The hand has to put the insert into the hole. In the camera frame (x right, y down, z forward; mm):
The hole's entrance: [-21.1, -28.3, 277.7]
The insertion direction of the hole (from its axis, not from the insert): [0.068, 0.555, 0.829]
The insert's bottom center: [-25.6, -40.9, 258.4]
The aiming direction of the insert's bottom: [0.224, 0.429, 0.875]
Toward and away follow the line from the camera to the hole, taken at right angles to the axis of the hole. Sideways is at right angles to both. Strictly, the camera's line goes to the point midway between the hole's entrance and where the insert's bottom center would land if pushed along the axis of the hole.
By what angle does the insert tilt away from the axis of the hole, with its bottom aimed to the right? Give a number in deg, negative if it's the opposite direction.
10
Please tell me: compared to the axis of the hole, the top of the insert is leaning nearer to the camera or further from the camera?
Nearer
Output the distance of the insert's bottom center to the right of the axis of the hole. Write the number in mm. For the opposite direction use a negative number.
-3.0
